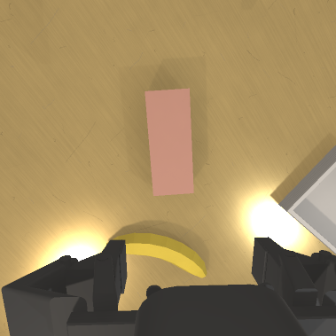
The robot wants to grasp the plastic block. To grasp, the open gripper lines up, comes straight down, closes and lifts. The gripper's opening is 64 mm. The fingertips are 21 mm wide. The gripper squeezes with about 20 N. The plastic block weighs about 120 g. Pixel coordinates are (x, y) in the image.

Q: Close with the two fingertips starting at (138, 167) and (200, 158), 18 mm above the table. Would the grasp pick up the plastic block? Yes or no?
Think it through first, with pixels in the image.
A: Way in: clear.
The fingers overlap it by 16 mm from their tips.
Width at the pads: 42 mm
Once gripped, the pads press on it about 5° from head-on.
Weight: about 120 g
Center of mass: (169, 143), 20 mm horizontally from the middle of where it's gripped
The pads can hold that.
Answer: Yes
